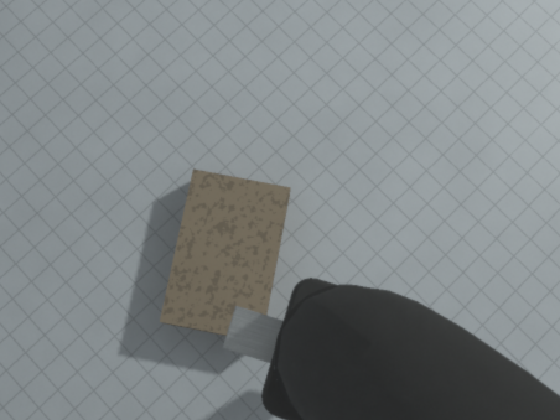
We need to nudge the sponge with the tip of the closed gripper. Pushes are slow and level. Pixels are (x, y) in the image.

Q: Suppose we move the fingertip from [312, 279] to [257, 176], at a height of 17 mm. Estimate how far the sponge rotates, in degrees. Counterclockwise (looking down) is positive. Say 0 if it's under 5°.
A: 25
